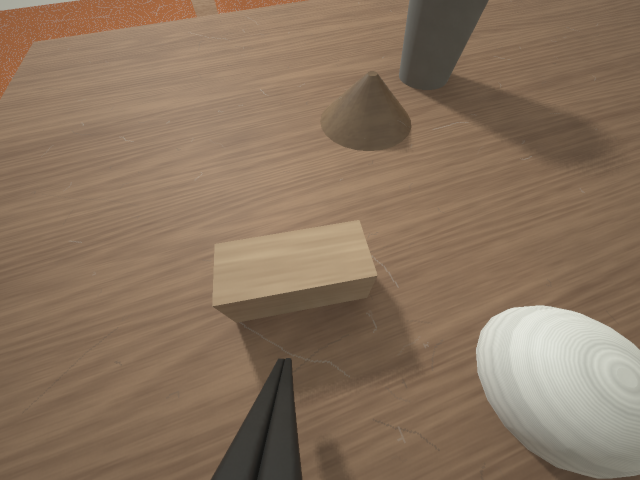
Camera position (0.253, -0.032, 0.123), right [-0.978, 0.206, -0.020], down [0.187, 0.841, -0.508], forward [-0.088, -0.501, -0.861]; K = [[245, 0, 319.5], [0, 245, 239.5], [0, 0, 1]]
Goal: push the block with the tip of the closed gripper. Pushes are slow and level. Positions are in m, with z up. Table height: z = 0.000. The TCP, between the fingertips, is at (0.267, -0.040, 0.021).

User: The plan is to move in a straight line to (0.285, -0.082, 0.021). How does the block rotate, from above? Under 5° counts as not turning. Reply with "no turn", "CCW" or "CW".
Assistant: CW
